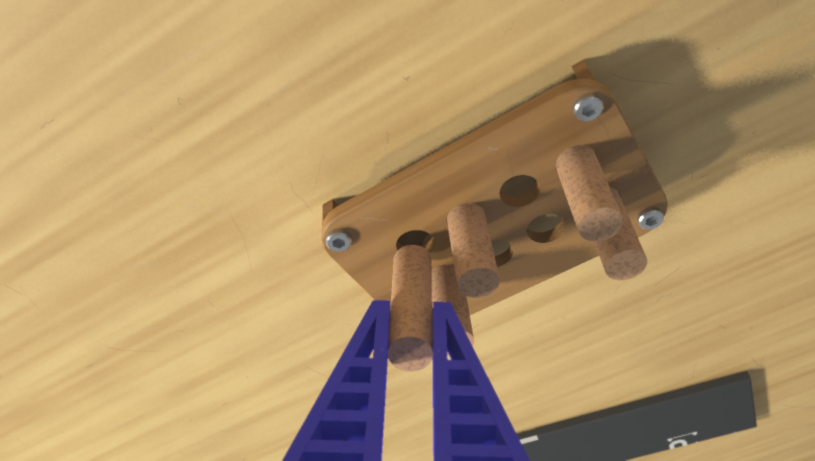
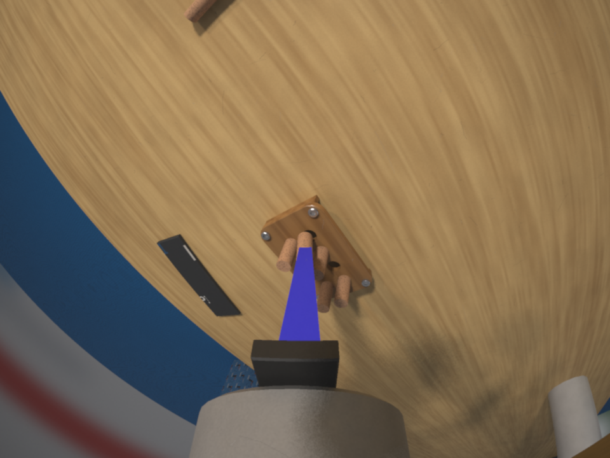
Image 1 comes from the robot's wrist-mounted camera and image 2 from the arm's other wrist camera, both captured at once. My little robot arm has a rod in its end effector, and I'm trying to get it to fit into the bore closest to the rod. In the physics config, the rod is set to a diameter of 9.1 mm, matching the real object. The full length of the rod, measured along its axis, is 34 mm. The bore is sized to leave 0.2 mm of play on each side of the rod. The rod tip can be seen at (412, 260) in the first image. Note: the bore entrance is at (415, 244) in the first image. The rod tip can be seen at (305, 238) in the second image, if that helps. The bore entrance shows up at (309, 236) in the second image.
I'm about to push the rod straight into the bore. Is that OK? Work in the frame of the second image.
Not yet. Swing the rod's tail end 9 degrees left and 8 degrees away from the camera, pivoting on its tip. Move the rod 2 mm right. Then slide it straight in.
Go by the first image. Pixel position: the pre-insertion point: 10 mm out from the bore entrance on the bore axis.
(418, 273)
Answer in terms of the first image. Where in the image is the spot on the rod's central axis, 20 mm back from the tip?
(411, 311)
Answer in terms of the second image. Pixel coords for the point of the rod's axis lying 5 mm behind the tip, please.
(304, 242)
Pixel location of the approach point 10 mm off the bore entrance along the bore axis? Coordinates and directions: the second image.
(306, 246)
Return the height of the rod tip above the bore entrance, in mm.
4
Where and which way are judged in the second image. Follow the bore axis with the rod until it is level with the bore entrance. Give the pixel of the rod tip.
(306, 234)
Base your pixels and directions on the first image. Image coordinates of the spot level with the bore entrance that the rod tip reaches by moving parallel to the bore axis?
(411, 250)
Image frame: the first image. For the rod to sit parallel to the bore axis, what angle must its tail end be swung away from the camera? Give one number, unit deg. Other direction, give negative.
11
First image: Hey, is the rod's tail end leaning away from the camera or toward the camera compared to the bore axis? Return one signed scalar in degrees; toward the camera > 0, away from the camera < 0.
11
